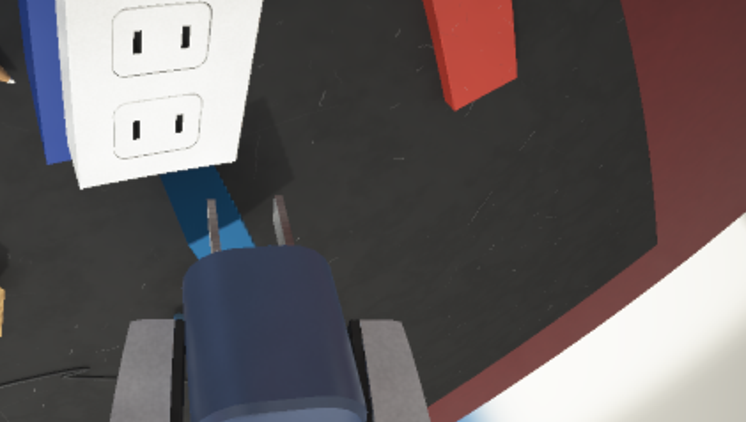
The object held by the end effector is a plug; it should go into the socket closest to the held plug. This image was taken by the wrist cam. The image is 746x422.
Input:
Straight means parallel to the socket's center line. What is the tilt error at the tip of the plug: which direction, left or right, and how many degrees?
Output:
Right, 11°
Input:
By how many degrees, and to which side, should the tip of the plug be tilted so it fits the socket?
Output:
11° to the left
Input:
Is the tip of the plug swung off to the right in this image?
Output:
Yes.
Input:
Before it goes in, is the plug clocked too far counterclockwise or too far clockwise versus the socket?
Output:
counterclockwise
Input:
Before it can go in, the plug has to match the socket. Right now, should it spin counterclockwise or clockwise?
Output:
clockwise
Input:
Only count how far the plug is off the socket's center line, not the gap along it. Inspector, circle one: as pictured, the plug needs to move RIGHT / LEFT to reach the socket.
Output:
Right
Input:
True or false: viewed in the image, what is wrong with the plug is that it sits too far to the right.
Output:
False
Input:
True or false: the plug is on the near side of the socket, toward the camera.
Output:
False
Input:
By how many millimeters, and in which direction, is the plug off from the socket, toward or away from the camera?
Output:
2.9 mm away from the camera
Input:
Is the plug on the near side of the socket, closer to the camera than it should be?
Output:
No
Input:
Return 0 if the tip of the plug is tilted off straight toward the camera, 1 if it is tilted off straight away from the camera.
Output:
1
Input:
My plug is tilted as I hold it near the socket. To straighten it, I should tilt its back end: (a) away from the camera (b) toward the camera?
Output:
a
